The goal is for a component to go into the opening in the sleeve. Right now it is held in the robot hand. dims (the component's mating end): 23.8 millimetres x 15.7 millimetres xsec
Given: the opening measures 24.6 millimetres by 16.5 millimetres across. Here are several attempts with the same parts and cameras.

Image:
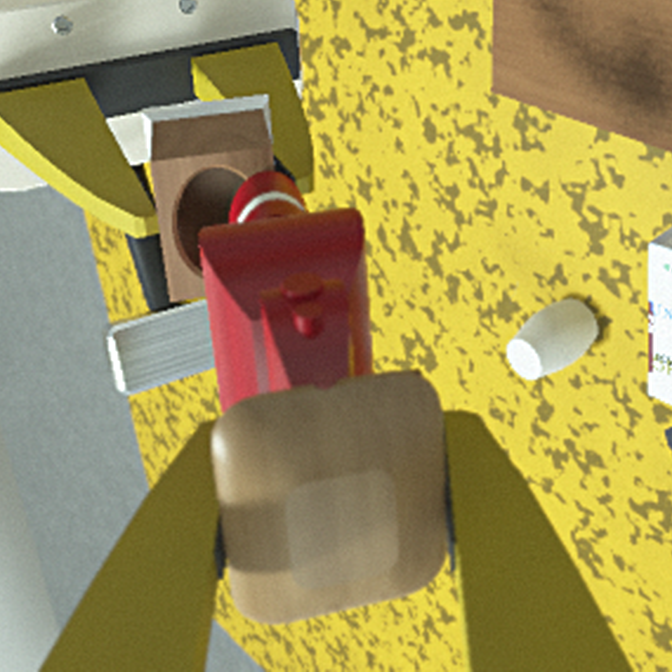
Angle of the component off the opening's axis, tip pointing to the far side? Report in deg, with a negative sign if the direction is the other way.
+4.0
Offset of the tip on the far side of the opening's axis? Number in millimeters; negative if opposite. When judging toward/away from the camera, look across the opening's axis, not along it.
+1
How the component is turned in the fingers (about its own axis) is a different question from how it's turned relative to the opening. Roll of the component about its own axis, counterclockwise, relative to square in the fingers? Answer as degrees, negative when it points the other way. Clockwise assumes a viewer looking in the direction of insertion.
+1.3
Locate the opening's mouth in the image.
(220, 226)
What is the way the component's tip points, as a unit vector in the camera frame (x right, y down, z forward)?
[-0.22, -0.30, 0.93]

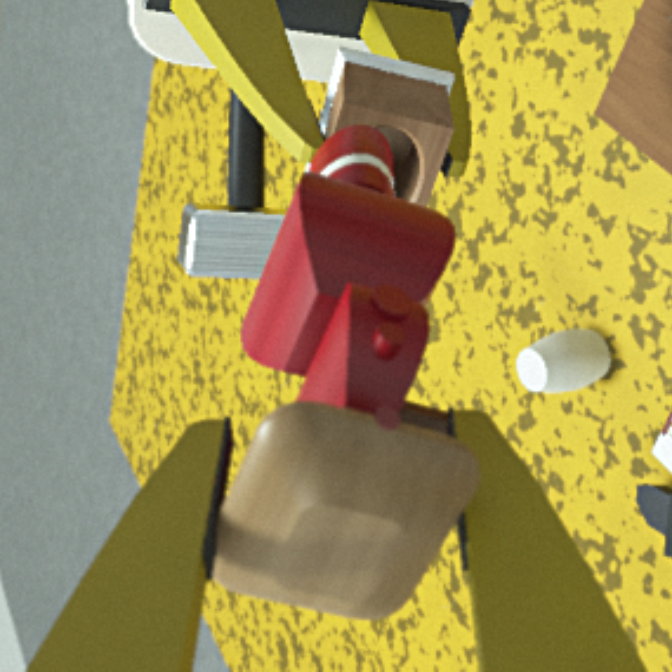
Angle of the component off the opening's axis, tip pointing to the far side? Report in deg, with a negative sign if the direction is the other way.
0.0
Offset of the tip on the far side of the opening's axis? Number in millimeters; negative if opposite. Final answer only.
-7
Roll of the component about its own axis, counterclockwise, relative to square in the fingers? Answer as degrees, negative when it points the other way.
-22.6
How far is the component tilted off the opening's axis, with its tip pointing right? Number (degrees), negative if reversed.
0.0
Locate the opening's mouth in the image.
(378, 180)
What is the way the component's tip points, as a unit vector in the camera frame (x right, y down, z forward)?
[-0.02, -0.46, 0.89]

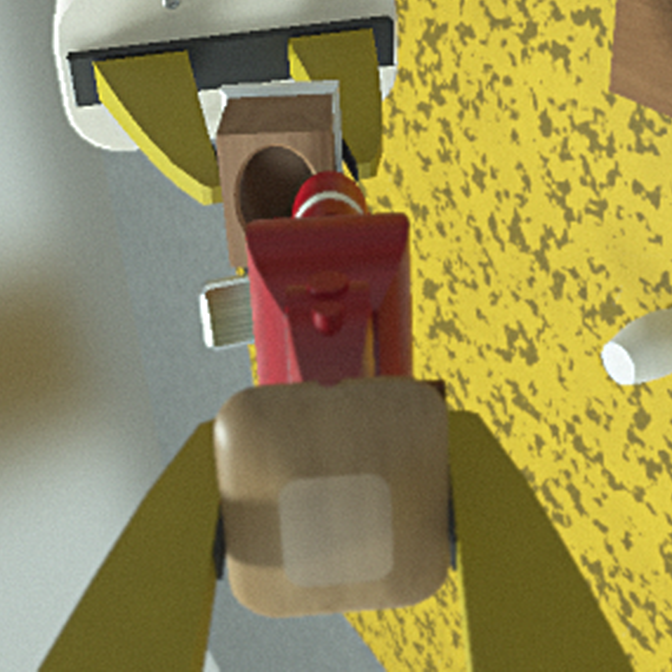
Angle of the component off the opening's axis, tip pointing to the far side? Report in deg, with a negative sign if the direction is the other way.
+6.0
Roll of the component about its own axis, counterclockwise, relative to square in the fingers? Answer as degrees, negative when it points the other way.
+0.2
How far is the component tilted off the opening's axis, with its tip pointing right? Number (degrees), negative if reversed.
-0.8
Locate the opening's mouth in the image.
(278, 201)
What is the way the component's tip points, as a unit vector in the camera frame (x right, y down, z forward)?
[-0.07, -0.29, 0.95]

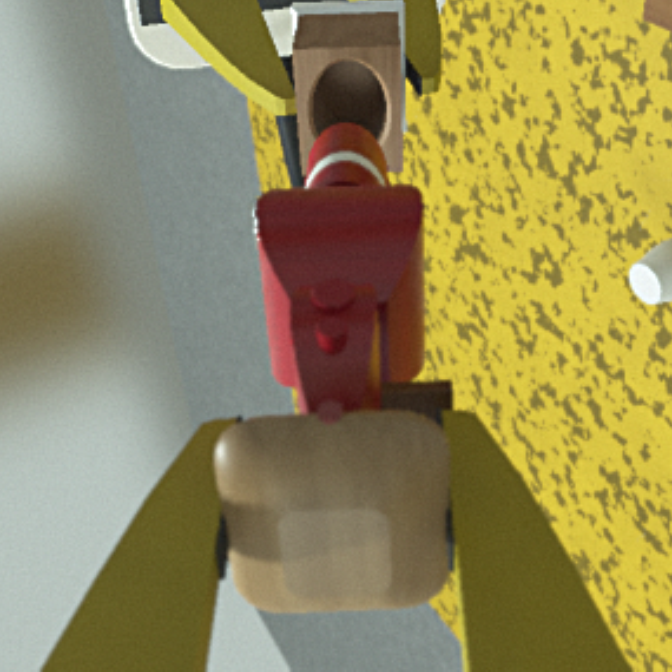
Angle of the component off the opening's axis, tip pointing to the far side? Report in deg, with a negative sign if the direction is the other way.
0.0
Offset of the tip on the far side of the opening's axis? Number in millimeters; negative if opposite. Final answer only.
0
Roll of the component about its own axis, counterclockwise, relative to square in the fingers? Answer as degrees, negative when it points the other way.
0.0
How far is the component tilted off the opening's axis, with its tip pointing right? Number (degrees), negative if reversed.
0.0
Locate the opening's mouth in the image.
(349, 112)
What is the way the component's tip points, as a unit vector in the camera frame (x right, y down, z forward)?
[-0.02, -0.46, 0.89]

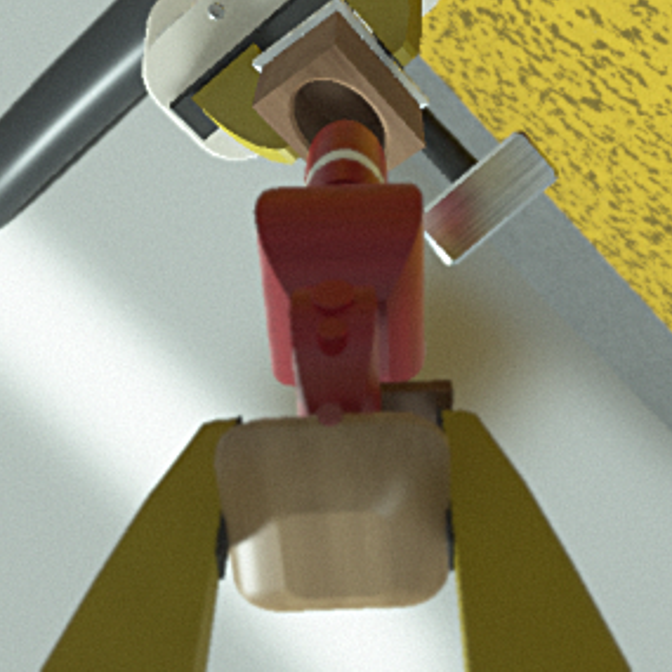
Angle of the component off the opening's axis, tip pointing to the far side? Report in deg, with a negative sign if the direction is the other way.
-0.5
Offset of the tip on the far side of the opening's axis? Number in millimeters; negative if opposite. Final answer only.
-2
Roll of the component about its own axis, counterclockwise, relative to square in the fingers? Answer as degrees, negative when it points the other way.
0.0
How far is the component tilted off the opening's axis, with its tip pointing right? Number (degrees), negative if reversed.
-0.1
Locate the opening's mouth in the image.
(339, 126)
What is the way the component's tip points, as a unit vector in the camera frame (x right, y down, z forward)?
[-0.02, -0.47, 0.88]

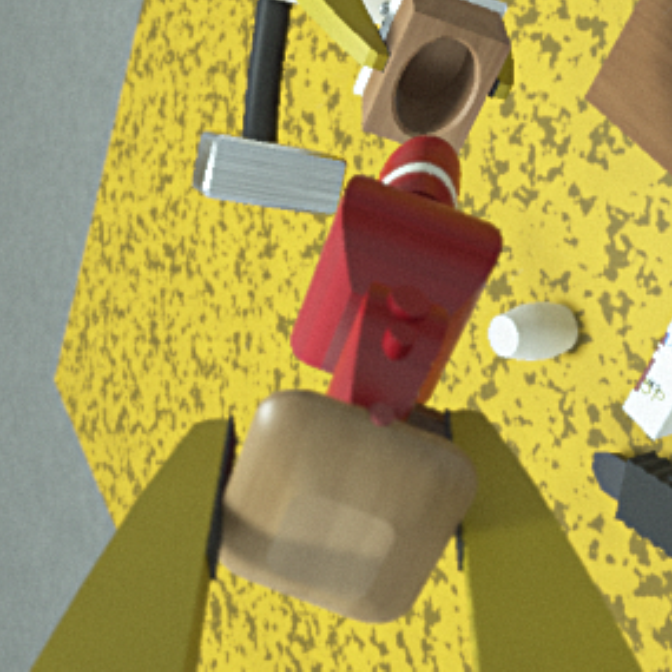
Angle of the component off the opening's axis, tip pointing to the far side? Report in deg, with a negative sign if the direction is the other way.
+3.2
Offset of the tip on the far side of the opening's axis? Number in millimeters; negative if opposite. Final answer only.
+5
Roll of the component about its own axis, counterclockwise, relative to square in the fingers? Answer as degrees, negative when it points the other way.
-20.3
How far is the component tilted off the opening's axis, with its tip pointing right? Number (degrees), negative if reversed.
+9.7
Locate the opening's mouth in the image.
(435, 89)
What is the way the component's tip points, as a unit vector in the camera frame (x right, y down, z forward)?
[0.15, -0.42, 0.89]

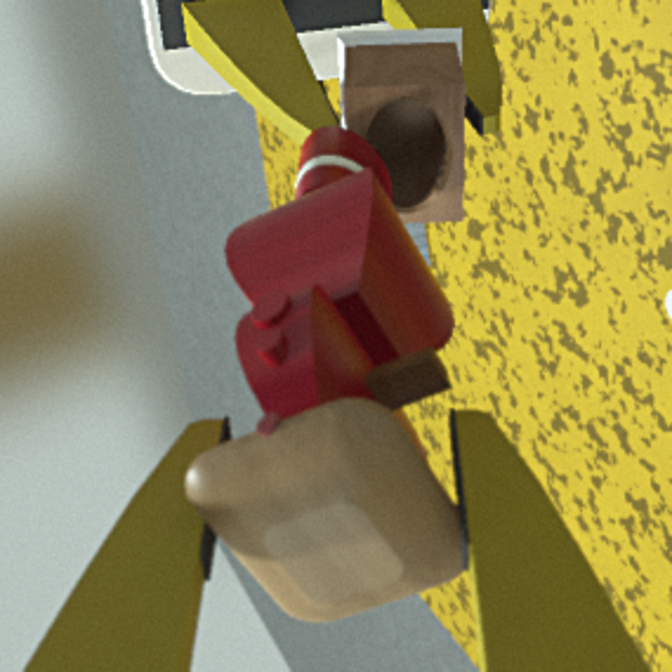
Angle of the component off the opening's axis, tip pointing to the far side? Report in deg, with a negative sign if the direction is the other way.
0.0
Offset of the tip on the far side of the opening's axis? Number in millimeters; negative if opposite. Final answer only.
+2
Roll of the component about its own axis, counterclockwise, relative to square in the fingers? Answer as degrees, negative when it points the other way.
+24.8
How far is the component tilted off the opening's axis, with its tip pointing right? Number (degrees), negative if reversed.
0.0
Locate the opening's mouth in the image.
(405, 157)
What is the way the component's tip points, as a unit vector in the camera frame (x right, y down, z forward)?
[-0.02, -0.46, 0.89]

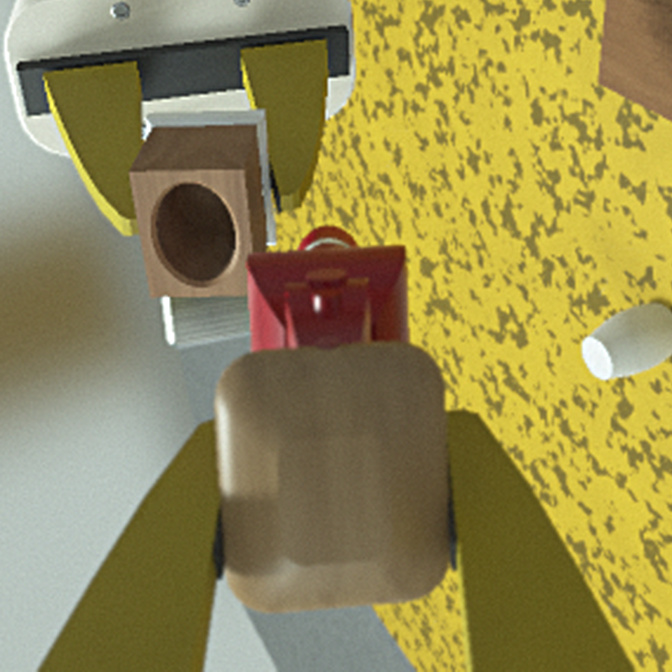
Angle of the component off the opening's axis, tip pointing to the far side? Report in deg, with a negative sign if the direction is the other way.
+20.2
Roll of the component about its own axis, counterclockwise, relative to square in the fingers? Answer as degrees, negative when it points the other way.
+0.4
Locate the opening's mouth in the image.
(195, 235)
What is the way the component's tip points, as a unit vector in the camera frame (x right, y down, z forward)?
[-0.07, -0.10, 0.99]
